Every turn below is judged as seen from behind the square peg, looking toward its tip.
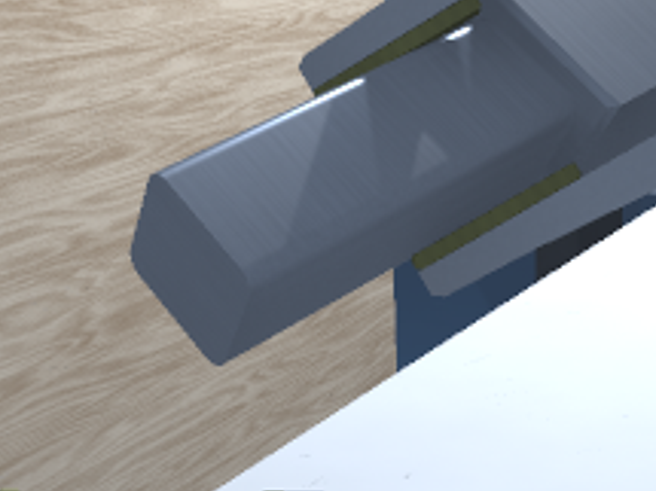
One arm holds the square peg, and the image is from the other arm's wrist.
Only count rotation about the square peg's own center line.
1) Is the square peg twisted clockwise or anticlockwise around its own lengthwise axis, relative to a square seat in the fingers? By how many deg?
20 degrees clockwise
